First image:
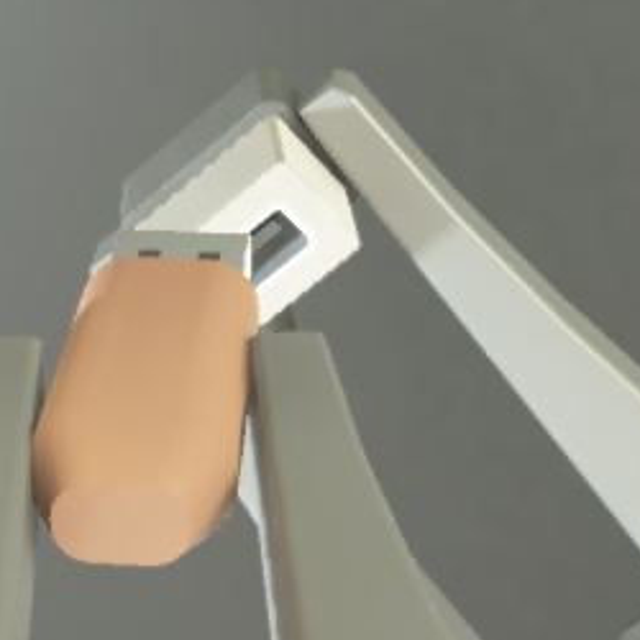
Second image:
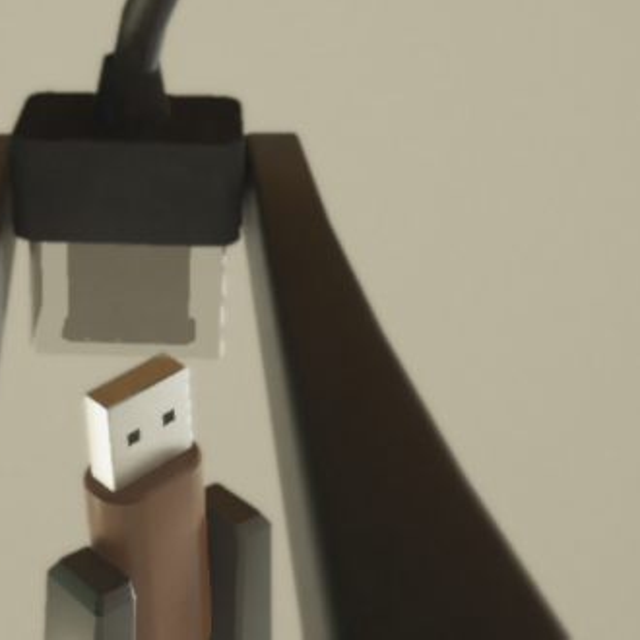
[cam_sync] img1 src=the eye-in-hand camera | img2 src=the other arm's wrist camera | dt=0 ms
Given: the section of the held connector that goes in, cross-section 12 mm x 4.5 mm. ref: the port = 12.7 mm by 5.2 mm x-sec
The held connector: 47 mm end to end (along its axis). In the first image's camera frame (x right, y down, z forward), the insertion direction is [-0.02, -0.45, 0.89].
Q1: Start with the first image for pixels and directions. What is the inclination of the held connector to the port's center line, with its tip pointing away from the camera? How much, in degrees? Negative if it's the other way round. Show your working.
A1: Tip at (185,253)
30 mm back along its center line: (148,408)
If it were straight, that would be at (196,420)
The difference has a component of 14.8 px toward the camera
At about 11.35 px/mm, that's 14.8 / 11.35 = 1.3 mm
Its tail end leans asin(1.3 / 30) = 2° that way, so its tip points away from the camera
Answer: 2
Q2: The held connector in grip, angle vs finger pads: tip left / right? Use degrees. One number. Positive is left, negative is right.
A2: -7
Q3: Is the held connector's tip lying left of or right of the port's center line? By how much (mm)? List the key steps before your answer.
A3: Tip at (185,253), port at (247,264)
Gap along the axis ≈ 11.4 mm
Pushed straight in, it lands at (182,203)
Its miss has a component of 58.6 px left
Scale that way ≈ 10.17 px/mm
Offset = 58.6 / 10.17 = 5.8 mm
Answer: left, 5.8 mm
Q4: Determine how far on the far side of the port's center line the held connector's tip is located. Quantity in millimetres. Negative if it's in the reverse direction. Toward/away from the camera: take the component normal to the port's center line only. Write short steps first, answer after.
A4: The first image: tip at (185,253), port at (247,264)
The second image: tip at (136,378), port at (129,328)
Let g be the gap along the axis, d the offset away from the first image's camera, and s the offset to the right in the first image
s ≈ -5.8 mm
In the first image it looks -1.8 mm out along the axis: 0.43 g + 0.9 d + 0.03 s = -1.8
In the second image it looks 5.8 mm out along the axis: 0.88 g + 0.39 d + 0.26 s = 5.8
Solving: g = 11.6 mm, d = -7.3 mm
Answer: -7.3
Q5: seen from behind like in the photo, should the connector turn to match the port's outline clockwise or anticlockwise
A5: anticlockwise
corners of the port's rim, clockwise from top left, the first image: (182,286), (278,206), (312,242), (216,319)
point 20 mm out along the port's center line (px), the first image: (260,361)
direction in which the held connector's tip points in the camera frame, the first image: [0.10, -0.42, 0.90]
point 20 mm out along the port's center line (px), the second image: (128,489)
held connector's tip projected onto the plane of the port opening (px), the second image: (136,289)
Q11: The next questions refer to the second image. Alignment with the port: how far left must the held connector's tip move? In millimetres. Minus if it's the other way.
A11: 0.8
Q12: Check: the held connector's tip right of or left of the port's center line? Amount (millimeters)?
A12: right, 0.8 mm
